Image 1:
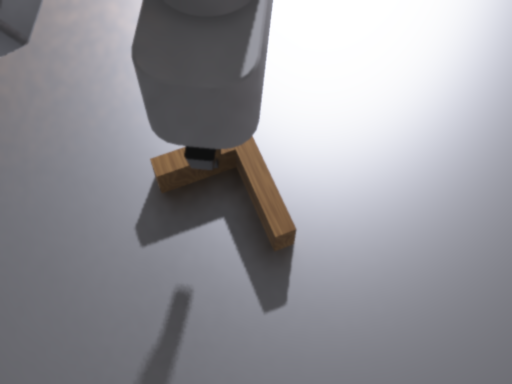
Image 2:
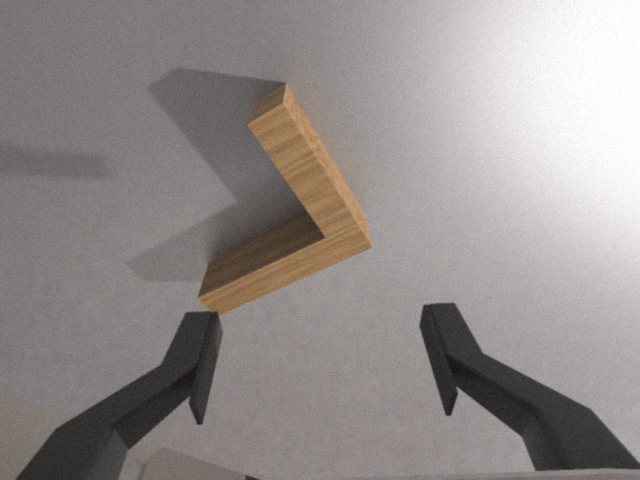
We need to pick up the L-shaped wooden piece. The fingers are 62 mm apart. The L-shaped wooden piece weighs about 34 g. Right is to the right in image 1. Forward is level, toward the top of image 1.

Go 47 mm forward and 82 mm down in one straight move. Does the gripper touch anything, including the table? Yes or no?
Yes
